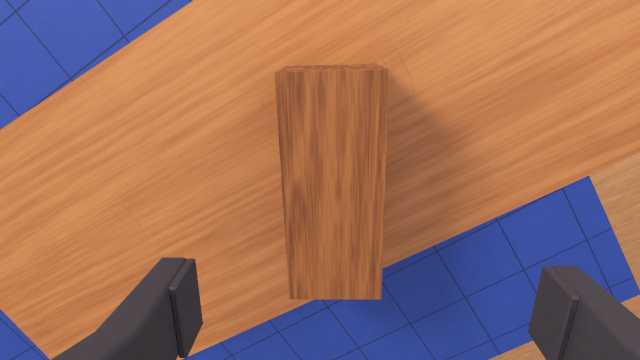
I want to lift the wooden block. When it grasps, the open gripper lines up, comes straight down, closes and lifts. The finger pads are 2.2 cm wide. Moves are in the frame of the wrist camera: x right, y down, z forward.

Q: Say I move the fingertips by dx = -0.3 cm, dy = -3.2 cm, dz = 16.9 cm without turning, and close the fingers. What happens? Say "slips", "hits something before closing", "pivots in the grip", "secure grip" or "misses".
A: secure grip

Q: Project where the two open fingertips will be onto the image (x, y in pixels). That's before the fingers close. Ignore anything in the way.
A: (267, 179) and (399, 181)

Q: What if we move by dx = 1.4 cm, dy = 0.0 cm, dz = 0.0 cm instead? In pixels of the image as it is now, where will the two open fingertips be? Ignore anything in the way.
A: (249, 291) and (585, 299)

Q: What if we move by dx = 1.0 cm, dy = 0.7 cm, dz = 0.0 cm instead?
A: (234, 316) and (569, 324)
